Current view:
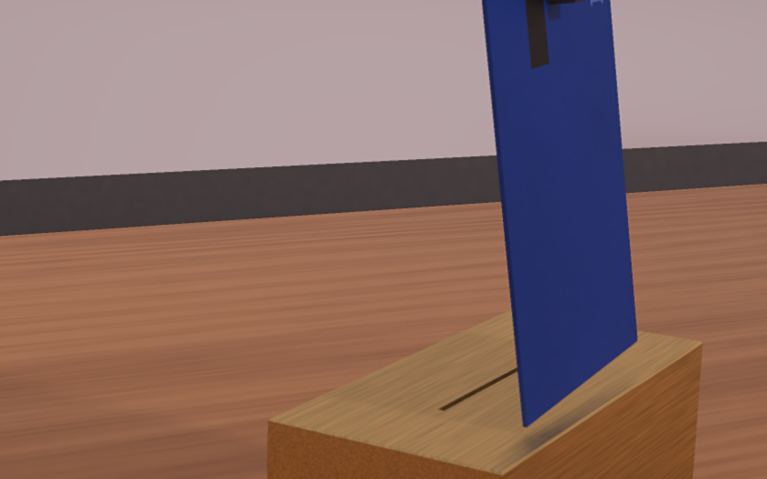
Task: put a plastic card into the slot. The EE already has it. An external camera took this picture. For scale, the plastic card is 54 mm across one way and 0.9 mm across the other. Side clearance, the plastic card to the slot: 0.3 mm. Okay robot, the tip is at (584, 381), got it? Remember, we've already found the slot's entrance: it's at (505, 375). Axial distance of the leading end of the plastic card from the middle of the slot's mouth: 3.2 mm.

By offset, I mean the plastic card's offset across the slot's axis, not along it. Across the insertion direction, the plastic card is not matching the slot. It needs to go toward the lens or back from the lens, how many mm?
Back from the lens, 10.7 mm.
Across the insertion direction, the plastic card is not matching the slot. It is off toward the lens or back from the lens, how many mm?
Toward the lens, 10.7 mm.
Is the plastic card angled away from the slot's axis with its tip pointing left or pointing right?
Right
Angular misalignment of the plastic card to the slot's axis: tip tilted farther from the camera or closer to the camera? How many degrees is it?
1° farther
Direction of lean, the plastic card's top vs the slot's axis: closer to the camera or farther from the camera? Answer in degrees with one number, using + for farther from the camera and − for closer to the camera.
-1
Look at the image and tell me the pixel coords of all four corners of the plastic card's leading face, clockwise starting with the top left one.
(526, 425), (631, 343), (635, 343), (530, 425)
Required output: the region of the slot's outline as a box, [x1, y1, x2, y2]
[439, 346, 561, 409]
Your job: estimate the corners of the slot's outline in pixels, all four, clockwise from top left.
(439, 408), (555, 346), (561, 347), (446, 409)
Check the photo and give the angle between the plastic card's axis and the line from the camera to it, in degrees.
72
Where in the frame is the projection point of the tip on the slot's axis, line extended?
(505, 360)
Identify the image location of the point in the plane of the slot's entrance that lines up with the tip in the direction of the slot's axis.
(583, 396)
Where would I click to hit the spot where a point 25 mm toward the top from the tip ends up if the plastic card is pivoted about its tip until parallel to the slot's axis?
(592, 255)
